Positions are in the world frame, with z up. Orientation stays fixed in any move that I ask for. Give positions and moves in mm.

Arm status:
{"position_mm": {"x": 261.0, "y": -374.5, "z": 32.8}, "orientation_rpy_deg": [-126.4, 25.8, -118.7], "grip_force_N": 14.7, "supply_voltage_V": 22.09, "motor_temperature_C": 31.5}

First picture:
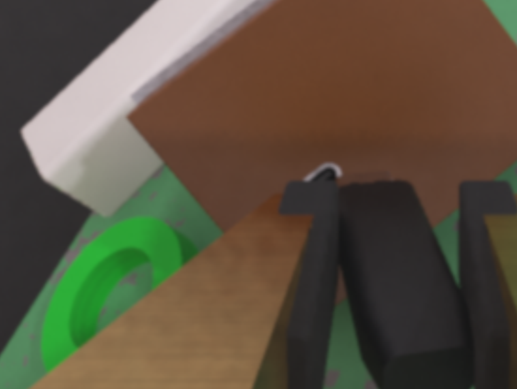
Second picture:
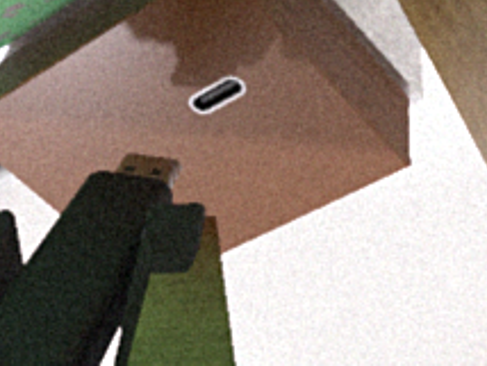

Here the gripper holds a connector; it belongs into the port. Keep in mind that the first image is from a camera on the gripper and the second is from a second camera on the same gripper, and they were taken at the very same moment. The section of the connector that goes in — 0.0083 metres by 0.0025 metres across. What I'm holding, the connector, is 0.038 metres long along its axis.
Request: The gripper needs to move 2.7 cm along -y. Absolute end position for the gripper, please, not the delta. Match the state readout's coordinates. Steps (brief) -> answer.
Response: Now at {"x": 261.0, "y": -374.5, "z": 32.8}
Move by {"x": 0.0, "y": -27.0, "z": 0.0}
x: 261.0 + 0.0 = 261.0
y: -374.5 - 27.0 = -401.5
z: 32.8 + 0.0 = 32.8
Final answer: {"x": 261.0, "y": -401.5, "z": 32.8}
